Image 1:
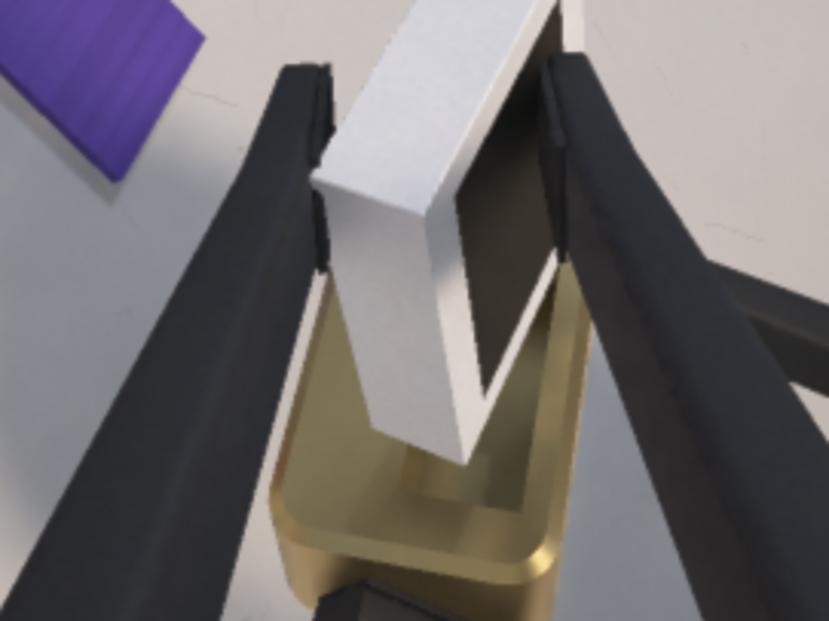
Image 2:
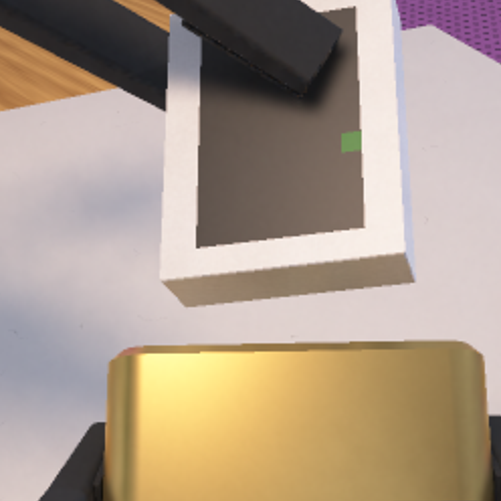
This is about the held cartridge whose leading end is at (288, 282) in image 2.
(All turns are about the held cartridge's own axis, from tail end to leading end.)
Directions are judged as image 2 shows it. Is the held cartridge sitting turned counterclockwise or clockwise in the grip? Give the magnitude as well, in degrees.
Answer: Counterclockwise, 27°
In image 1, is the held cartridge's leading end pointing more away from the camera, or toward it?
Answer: Away
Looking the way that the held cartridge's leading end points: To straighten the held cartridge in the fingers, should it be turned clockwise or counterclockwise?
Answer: Counterclockwise
